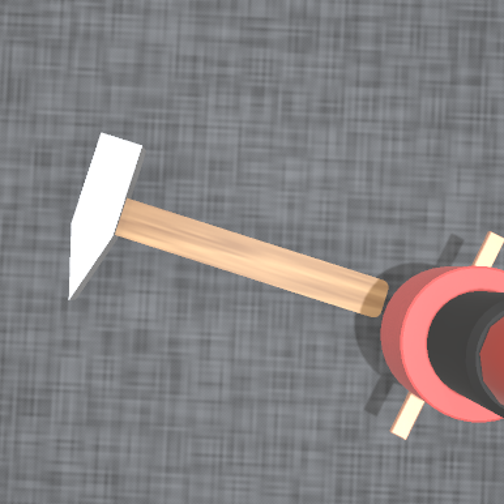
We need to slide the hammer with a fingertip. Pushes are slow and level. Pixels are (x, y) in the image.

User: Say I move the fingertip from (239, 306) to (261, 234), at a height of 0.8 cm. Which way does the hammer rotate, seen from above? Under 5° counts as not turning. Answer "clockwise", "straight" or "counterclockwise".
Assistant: counterclockwise
